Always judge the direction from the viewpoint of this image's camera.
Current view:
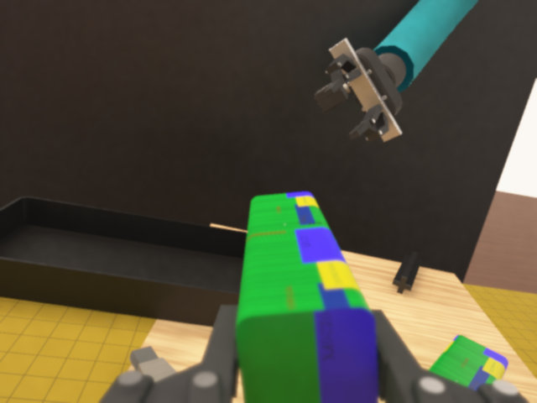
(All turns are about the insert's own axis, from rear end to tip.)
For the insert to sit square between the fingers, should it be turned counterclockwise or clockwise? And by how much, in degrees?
Clockwise, 7°

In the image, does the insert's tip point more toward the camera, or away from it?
Away
